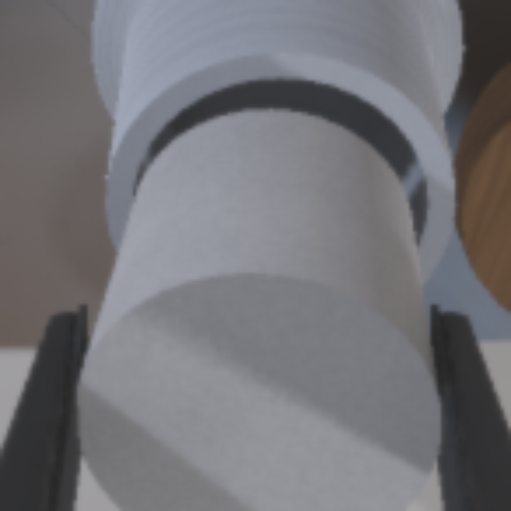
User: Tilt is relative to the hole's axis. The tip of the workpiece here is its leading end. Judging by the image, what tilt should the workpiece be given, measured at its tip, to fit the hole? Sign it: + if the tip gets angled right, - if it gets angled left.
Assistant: -3°
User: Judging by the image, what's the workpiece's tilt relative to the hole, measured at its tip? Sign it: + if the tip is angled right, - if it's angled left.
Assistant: 3°
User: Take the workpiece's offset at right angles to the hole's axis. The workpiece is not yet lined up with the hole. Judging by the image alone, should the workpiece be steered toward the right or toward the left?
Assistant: Toward the right
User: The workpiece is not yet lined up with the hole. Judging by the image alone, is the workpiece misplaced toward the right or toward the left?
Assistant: Toward the left
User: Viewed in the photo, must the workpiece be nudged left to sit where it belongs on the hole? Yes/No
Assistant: No
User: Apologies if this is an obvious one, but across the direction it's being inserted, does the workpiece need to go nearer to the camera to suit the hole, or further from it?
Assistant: nearer
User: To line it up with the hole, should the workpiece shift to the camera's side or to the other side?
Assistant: the camera's side
